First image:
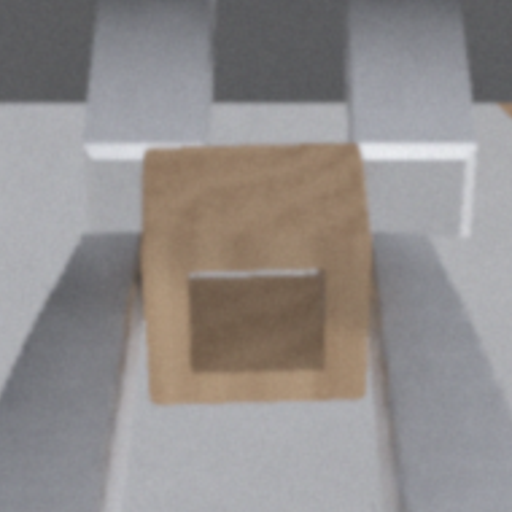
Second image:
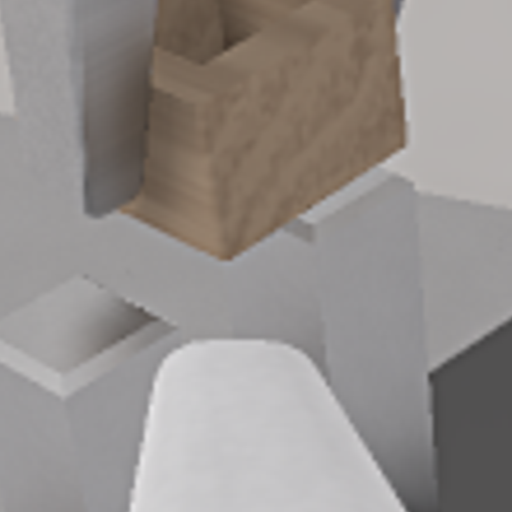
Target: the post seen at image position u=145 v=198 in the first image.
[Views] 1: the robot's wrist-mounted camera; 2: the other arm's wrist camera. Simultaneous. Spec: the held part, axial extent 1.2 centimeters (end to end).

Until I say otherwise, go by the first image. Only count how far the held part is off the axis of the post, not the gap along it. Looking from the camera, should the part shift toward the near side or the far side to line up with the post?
Far side
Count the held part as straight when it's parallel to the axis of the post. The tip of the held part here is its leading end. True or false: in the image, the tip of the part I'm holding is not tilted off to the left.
False
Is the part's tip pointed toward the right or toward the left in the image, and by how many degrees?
Toward the left, 2°
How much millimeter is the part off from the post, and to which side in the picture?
9.1 mm to the right
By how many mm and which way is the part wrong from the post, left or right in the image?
9.1 mm right
